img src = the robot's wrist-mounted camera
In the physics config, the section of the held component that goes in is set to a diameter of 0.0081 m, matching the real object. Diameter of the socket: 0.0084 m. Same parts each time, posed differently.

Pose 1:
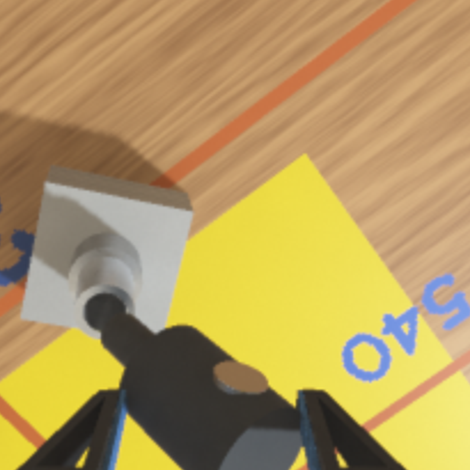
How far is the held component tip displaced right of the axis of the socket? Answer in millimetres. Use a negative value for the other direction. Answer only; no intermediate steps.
2.5
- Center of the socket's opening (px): (104, 312)
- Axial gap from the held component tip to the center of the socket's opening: 9.3 mm

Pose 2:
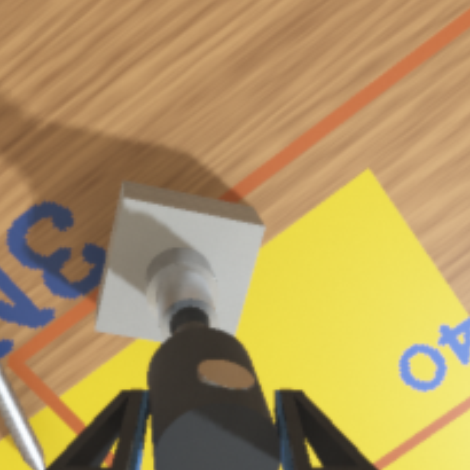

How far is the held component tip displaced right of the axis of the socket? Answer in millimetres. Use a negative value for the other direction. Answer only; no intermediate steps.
-0.1
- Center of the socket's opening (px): (189, 325)
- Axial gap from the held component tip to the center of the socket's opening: 6.1 mm

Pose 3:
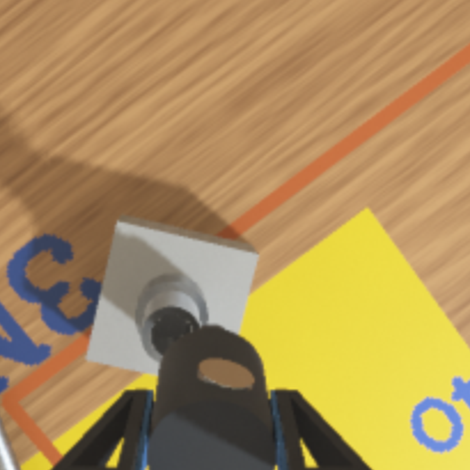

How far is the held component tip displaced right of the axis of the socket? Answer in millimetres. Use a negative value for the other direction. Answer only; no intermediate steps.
7.8
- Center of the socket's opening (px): (171, 336)
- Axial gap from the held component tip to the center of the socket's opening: 2.8 mm

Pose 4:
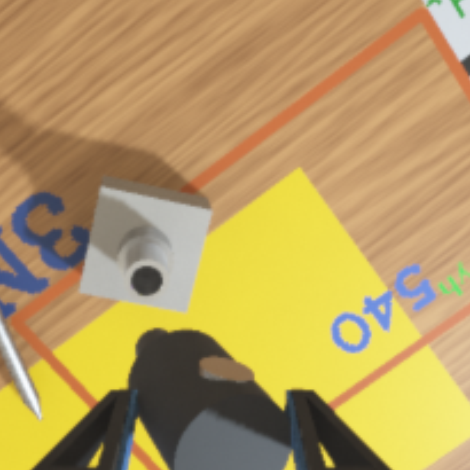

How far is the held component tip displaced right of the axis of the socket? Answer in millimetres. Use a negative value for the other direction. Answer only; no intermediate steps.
0.8
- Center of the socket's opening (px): (146, 281)
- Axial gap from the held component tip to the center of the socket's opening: 55.4 mm

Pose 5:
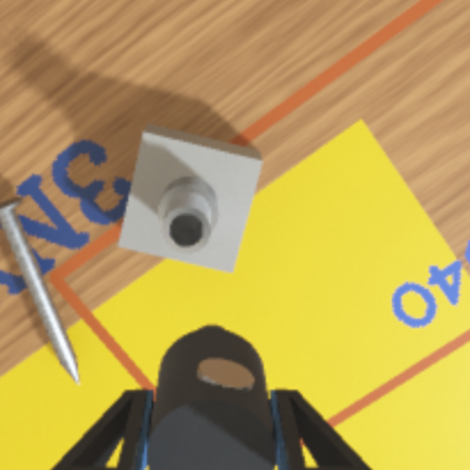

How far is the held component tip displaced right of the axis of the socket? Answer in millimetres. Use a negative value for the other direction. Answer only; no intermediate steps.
6.8
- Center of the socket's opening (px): (186, 230)
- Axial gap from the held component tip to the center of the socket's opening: 42.1 mm

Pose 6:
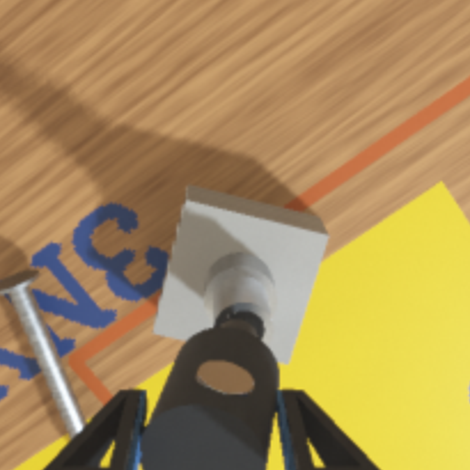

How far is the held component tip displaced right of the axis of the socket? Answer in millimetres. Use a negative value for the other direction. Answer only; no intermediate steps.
-1.3
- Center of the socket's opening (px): (243, 330)
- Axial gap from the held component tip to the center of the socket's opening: 3.6 mm
